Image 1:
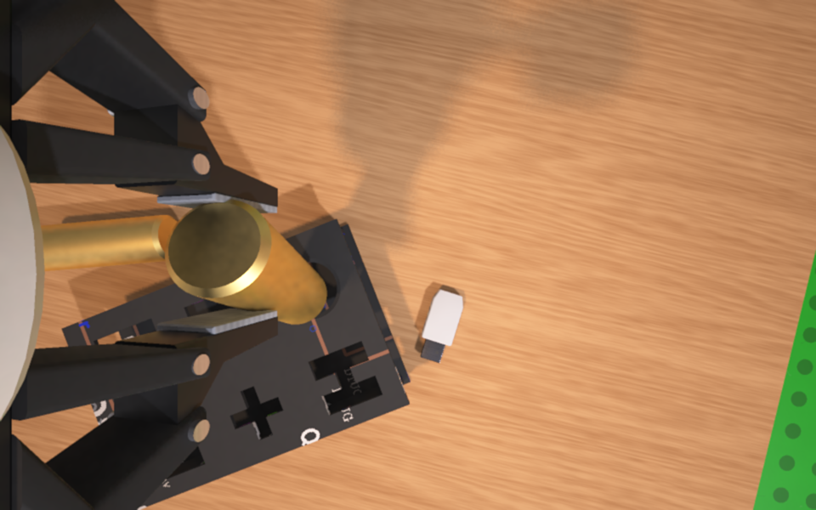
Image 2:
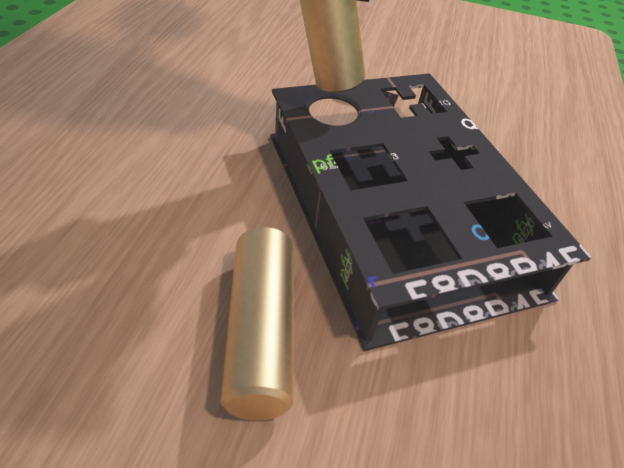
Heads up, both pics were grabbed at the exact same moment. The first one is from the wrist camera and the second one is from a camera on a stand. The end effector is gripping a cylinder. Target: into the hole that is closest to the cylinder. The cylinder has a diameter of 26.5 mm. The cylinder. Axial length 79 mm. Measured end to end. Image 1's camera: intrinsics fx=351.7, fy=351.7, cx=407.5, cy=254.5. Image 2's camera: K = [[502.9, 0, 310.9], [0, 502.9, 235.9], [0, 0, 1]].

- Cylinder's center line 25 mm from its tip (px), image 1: [282, 285]
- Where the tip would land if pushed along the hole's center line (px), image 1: [309, 292]
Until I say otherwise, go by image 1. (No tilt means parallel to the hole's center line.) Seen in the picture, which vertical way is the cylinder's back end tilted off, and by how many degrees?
Up, 14°
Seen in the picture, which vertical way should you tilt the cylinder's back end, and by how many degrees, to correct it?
Down, 14°
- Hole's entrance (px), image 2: [333, 109]
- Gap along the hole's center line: 0.017 m
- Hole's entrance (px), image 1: [310, 288]
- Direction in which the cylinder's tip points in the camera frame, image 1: [-0.03, 0.27, 0.96]
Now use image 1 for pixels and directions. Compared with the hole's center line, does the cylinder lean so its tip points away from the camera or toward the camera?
Away
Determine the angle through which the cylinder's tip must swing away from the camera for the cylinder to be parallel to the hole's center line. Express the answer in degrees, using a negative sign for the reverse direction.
-8
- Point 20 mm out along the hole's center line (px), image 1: [297, 292]
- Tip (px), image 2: [340, 82]
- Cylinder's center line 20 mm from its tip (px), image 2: [335, 45]
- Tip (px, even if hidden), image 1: [299, 295]
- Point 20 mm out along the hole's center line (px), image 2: [338, 76]
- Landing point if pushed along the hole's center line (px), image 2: [336, 109]
